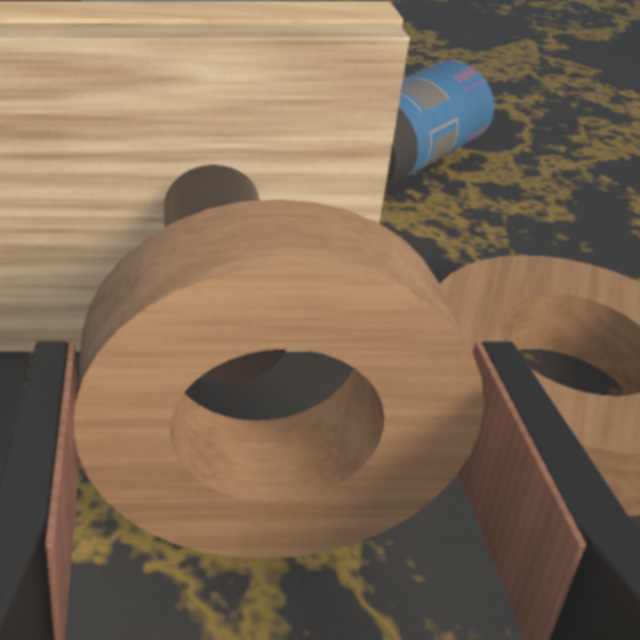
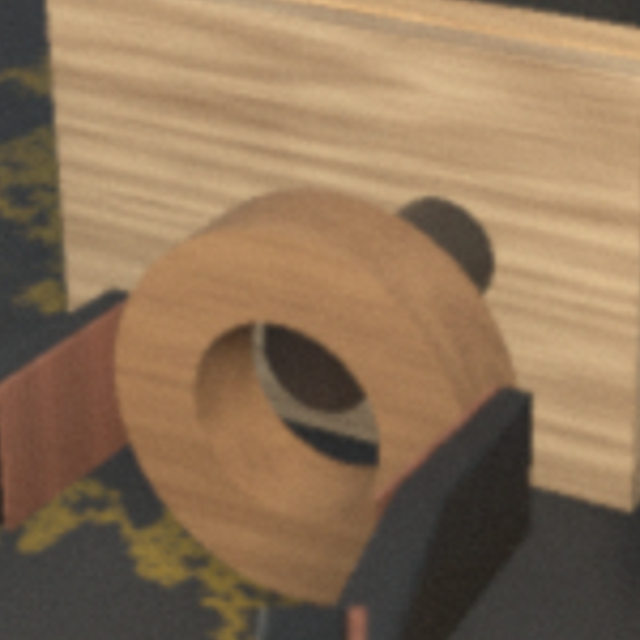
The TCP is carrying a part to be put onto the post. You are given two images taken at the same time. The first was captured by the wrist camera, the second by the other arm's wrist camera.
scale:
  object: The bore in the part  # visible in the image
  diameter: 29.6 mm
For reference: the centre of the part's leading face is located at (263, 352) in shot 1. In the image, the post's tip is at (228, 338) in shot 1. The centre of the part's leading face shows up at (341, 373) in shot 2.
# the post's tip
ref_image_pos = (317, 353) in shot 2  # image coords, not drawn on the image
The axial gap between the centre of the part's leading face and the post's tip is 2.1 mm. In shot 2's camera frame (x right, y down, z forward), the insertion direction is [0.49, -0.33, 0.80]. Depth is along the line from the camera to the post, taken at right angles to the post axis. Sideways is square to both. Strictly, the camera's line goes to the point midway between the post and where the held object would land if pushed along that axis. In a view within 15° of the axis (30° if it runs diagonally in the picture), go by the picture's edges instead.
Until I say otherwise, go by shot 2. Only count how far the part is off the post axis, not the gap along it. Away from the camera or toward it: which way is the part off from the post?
toward

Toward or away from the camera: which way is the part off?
Toward the camera

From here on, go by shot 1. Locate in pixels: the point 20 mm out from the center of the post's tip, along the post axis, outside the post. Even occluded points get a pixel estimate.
(241, 438)

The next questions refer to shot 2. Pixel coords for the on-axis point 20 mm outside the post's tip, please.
(243, 414)

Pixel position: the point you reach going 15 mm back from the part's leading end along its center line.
(287, 420)

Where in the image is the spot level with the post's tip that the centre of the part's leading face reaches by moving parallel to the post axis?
(349, 366)

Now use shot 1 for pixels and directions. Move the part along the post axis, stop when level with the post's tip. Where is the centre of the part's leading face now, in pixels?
(261, 342)
